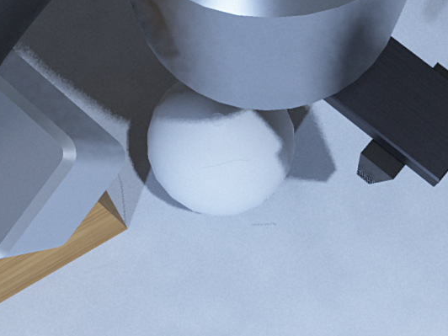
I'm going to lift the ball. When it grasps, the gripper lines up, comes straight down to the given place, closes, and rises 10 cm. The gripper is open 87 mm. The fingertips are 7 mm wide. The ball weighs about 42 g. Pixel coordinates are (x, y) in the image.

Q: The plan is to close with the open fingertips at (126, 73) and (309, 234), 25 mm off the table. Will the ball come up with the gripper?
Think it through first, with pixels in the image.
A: Way in: clear.
The fingers overlap it by 26 mm from their tips.
Width at the pads: 51 mm
Once gripped, the pads press on it about 5° from head-on.
Weight: about 42 g
Center of mass: (221, 142), 4 mm horizontally from the middle of where it's gripped
The pads can hold that.
Answer: Yes
